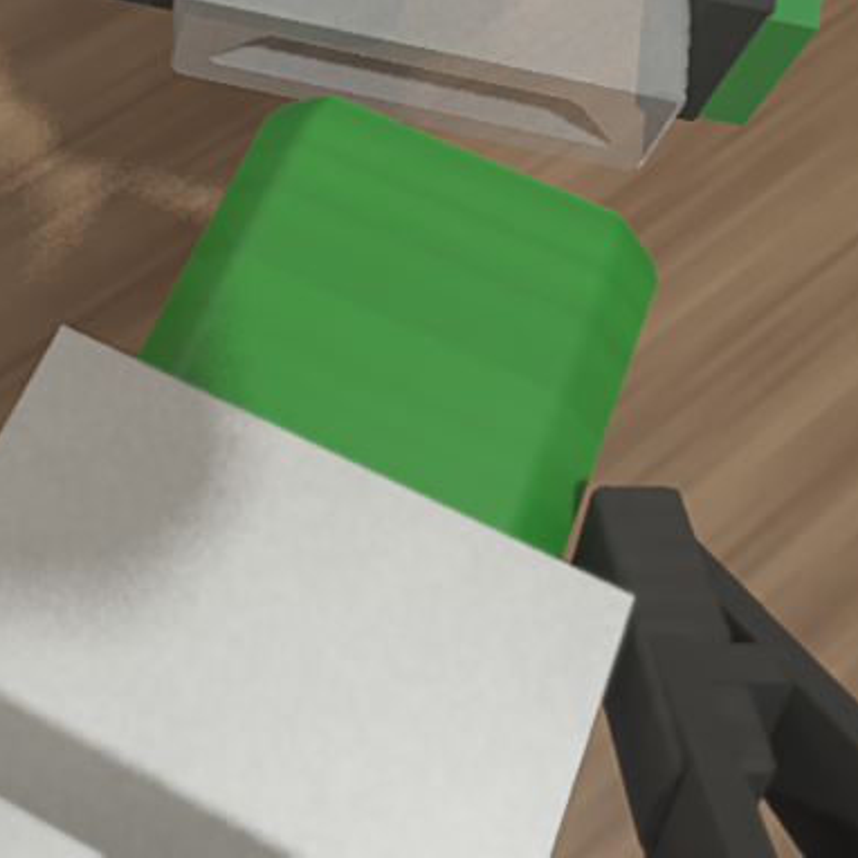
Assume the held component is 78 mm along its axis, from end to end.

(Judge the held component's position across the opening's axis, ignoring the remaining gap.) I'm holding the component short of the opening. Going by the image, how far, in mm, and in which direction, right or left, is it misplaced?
5 mm, right

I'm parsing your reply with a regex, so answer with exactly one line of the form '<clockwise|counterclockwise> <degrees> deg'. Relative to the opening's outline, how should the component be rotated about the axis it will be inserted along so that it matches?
clockwise 3.1 deg

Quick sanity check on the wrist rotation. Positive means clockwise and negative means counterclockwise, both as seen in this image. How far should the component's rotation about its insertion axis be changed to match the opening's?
3.1°

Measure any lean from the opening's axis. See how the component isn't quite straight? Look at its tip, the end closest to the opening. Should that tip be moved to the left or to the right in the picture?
Left
